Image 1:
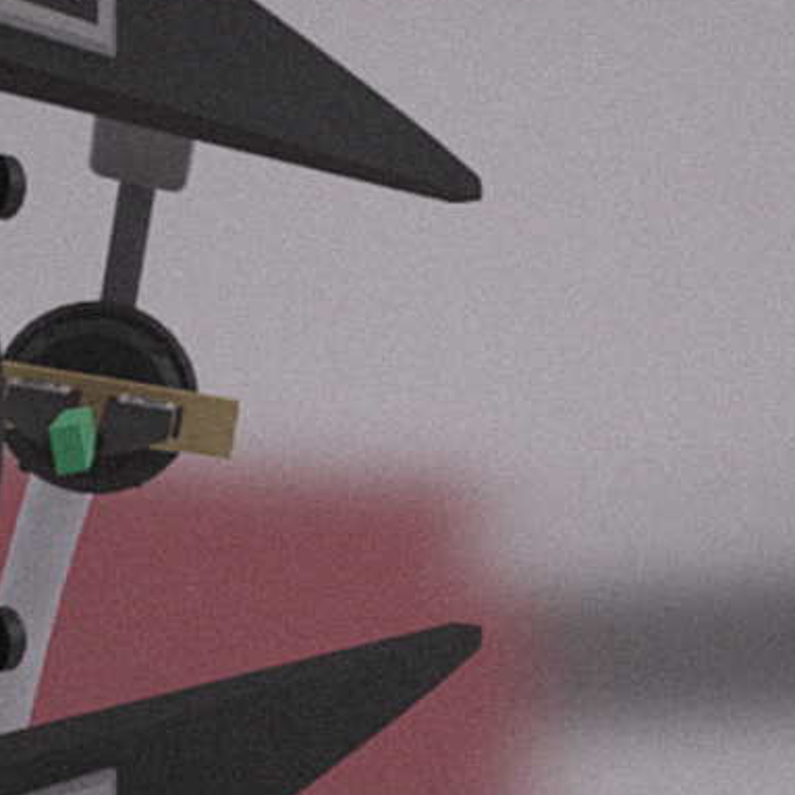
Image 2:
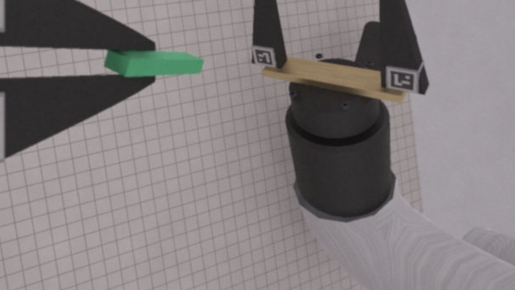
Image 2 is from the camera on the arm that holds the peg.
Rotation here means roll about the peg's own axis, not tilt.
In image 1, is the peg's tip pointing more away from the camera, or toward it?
toward

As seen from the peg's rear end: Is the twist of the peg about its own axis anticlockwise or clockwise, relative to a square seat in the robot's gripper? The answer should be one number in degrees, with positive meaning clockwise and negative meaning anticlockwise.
19
